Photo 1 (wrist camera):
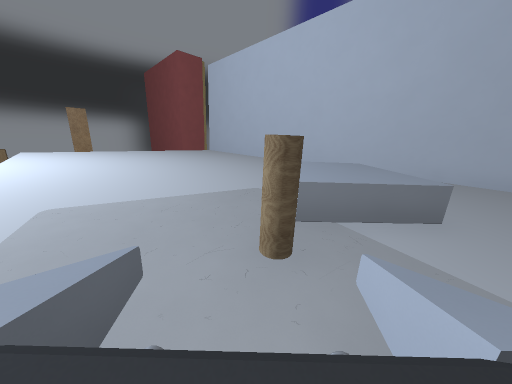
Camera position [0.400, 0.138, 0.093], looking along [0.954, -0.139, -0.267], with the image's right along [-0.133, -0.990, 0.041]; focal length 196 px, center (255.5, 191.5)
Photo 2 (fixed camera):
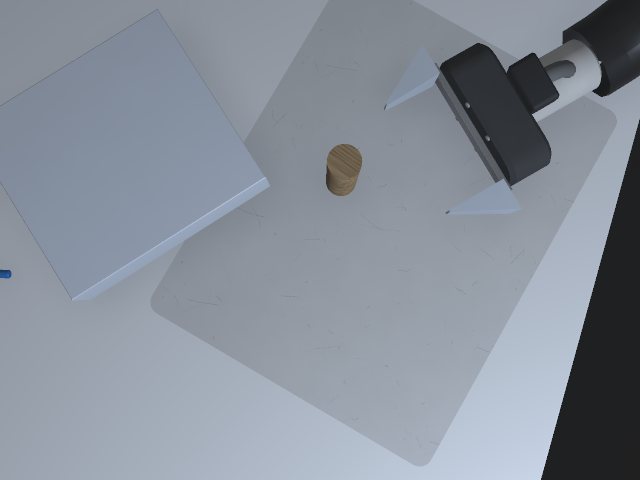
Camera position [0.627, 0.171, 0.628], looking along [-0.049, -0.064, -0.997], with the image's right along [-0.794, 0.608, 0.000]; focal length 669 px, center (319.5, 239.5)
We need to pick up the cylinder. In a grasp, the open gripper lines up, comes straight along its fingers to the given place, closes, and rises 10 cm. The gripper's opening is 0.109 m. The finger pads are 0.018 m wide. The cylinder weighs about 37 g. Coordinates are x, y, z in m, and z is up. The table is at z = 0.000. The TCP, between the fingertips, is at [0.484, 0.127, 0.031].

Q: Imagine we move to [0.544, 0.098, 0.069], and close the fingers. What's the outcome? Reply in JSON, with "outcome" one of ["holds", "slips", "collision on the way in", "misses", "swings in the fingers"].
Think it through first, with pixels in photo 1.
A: Open fingertips: [210, 168] and [353, 174]
Their height above the table: 0.069 m
Way in: clear.
The fingers overlap it by 0.012 m from their tips.
Width at the pads: 0.027 m
Once gripped, the pads press on it about 10° from head-on.
Weight: about 37 g
Center of mass: [279, 197]
The pads can hold that.
Answer: {"outcome": "holds"}

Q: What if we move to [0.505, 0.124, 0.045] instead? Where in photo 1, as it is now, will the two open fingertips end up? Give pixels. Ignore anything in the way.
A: [158, 219] and [344, 226]

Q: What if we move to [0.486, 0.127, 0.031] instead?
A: [143, 259] and [358, 266]

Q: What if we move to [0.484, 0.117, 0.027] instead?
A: [163, 267] and [375, 274]
